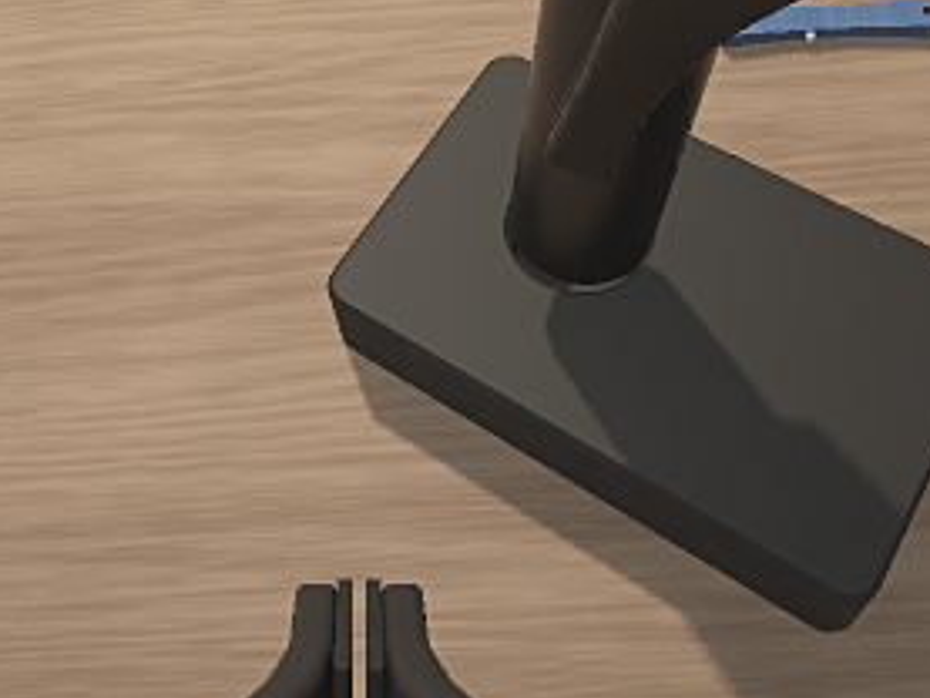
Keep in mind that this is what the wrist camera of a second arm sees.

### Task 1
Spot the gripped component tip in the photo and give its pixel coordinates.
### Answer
(581, 219)
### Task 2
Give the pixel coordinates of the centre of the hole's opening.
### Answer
(579, 226)
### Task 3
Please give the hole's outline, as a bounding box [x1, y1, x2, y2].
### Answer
[510, 168, 649, 288]
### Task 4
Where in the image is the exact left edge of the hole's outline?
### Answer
(510, 222)
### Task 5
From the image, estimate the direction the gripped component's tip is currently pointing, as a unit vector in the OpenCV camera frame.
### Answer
[0.02, 0.58, 0.81]
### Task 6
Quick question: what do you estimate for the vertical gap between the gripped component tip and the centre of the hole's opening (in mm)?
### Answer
13
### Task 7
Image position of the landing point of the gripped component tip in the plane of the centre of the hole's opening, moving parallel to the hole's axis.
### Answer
(579, 260)
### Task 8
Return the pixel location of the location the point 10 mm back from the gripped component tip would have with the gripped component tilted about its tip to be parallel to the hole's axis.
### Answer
(582, 184)
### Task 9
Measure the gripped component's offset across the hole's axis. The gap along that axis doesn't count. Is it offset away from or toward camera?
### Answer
Toward
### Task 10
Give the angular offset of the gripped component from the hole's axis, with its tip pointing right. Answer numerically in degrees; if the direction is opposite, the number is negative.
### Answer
-6
